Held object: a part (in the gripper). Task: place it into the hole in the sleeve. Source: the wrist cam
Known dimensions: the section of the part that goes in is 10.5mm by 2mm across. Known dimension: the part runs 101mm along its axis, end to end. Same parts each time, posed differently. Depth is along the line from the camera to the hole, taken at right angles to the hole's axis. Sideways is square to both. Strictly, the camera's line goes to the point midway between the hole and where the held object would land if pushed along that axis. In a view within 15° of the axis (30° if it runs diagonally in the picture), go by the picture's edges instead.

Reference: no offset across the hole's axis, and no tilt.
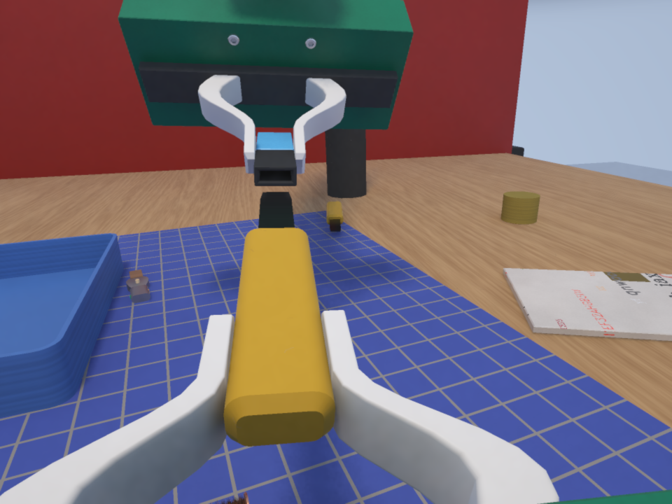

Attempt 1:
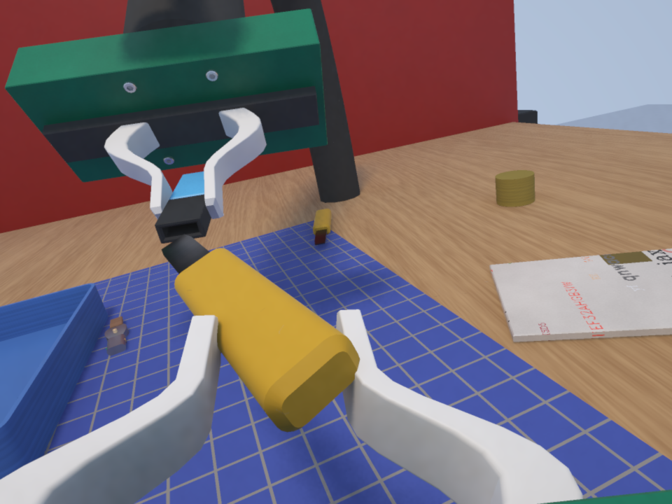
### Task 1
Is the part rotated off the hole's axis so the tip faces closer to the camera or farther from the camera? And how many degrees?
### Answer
22 deg farther
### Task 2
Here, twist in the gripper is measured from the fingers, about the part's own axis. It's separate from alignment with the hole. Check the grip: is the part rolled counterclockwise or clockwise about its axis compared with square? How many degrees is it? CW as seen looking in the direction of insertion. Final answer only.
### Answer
29 deg counterclockwise
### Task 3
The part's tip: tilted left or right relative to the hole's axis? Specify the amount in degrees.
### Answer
16 deg left
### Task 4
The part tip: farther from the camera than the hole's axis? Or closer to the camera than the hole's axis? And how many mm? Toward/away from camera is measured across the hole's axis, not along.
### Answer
0.2 mm closer
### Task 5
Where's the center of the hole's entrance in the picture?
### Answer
(180, 231)

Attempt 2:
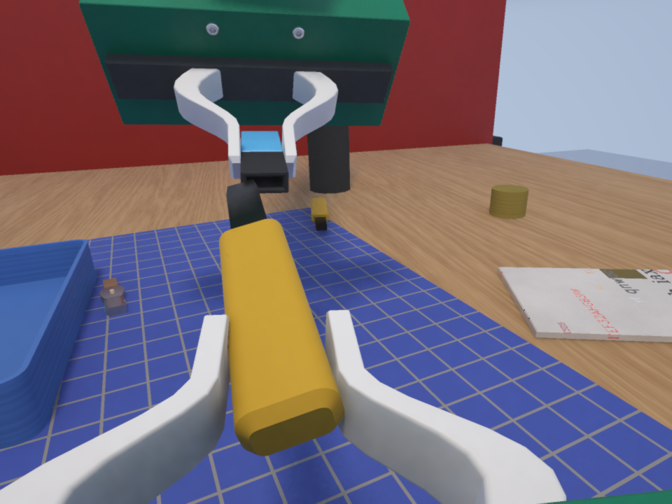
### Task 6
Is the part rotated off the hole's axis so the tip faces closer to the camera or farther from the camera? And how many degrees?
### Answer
2 deg closer
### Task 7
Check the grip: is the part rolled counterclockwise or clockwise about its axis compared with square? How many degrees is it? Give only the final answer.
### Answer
14 deg counterclockwise
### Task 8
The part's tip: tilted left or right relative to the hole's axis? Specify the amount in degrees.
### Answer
5 deg left
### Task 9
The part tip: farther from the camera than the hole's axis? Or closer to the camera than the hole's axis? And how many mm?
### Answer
0.2 mm closer
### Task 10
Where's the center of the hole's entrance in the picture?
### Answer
(265, 182)

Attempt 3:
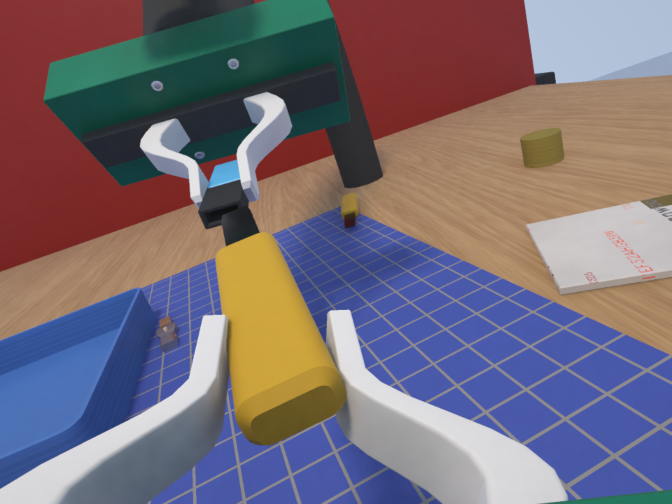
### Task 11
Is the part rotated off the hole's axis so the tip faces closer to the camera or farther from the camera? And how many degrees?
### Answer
7 deg farther
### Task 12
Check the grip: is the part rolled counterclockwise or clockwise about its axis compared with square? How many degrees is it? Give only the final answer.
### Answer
20 deg counterclockwise
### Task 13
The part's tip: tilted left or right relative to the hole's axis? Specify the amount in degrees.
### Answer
8 deg left
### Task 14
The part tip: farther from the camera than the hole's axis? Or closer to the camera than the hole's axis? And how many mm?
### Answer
6.7 mm closer
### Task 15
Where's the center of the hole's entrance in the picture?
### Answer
(222, 214)
